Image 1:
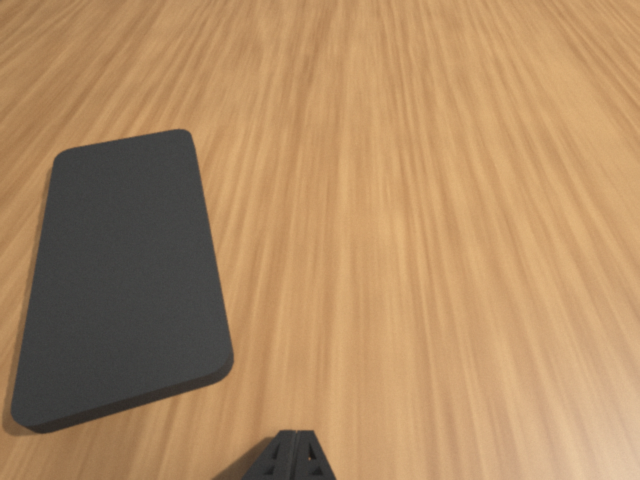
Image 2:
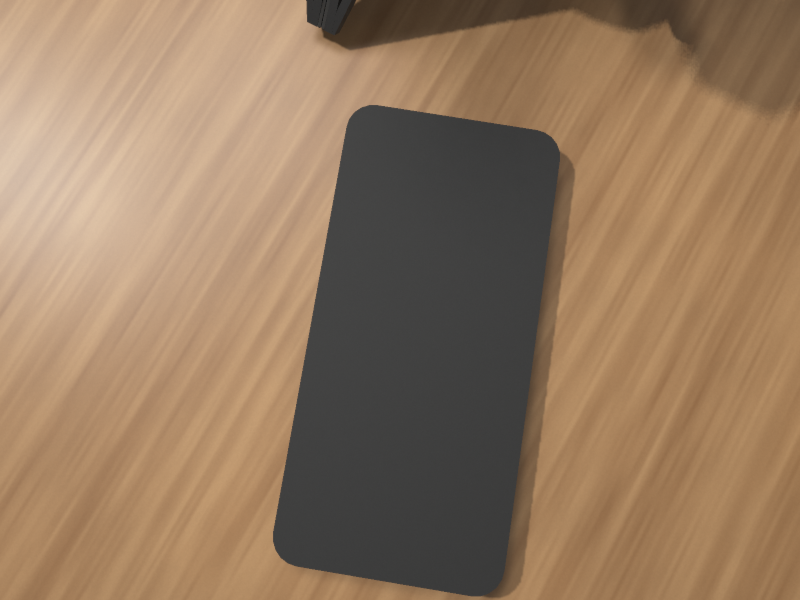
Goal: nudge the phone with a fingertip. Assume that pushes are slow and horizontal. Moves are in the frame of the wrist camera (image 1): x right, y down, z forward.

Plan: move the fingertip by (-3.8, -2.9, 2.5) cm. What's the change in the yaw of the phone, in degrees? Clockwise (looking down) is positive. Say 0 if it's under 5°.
0

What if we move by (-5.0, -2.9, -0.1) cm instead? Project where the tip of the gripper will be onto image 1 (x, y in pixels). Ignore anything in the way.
(147, 350)

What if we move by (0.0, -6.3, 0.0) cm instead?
(296, 250)
